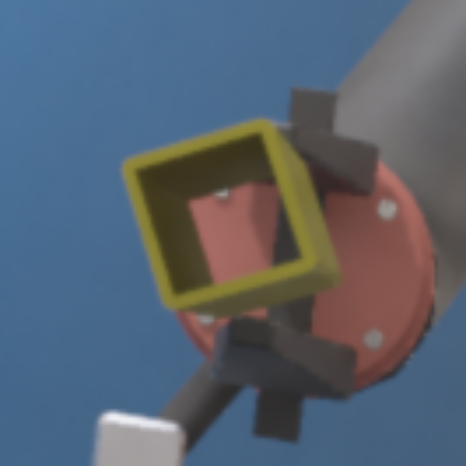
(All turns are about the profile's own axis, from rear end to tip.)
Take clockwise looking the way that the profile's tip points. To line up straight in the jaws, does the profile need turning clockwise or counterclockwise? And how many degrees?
Counterclockwise, 24.2°
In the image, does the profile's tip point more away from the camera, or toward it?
Toward
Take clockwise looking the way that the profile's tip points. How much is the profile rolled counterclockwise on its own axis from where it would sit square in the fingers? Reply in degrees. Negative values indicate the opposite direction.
-24.2
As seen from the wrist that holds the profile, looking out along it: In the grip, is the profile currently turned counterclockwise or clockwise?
Clockwise
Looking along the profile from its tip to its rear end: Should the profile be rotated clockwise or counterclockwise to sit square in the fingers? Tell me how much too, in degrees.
Clockwise, 24.2°
